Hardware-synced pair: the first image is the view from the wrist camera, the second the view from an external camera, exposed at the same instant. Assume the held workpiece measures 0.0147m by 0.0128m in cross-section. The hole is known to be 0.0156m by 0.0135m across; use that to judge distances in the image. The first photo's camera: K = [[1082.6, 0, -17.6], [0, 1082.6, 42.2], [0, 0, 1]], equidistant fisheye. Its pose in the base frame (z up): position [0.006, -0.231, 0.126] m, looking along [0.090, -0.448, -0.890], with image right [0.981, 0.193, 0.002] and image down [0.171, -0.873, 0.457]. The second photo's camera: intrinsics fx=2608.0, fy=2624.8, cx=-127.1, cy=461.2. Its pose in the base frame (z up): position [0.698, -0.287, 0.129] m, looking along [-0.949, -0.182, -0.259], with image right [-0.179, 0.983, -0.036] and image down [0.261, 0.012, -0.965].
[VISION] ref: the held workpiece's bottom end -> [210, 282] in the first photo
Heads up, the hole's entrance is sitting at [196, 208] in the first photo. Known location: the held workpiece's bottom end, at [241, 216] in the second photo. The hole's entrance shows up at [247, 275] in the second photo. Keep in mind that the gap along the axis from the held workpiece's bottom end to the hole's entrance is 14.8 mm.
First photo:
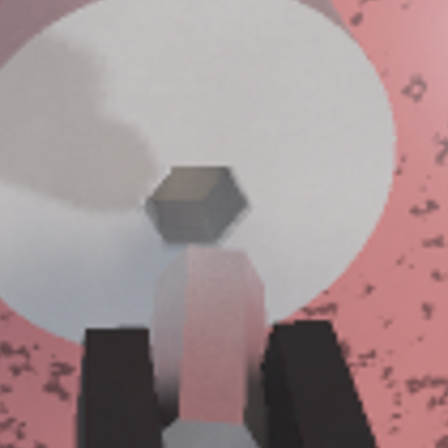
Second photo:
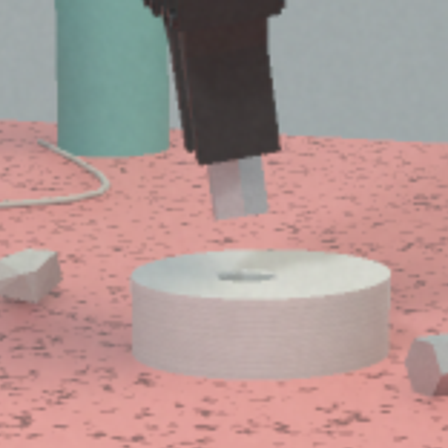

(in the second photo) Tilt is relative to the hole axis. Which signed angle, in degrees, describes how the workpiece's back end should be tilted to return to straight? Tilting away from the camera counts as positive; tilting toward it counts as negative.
-9°

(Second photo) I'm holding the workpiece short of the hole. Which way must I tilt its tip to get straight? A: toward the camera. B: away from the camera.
B
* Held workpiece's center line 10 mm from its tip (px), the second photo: [235, 176]
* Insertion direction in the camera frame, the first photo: [0.00, -0.46, 0.89]
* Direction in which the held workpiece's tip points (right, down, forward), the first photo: [0.18, -0.55, 0.82]
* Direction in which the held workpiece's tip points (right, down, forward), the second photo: [0.15, 0.99, 0.08]
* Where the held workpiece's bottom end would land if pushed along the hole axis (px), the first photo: [192, 216]

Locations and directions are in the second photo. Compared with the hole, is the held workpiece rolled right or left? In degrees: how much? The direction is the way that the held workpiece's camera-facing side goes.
1 degree right
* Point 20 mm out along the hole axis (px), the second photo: [247, 195]

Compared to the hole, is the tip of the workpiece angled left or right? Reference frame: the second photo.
Right.

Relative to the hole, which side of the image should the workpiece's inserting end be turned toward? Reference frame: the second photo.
Left
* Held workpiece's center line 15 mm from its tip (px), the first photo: [207, 368]
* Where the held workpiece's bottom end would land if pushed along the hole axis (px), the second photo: [241, 275]
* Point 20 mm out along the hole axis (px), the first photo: [221, 299]

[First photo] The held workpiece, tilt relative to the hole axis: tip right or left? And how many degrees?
12 degrees right

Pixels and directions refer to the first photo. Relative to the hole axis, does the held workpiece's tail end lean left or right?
Left

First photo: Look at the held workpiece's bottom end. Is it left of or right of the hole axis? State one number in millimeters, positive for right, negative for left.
-1
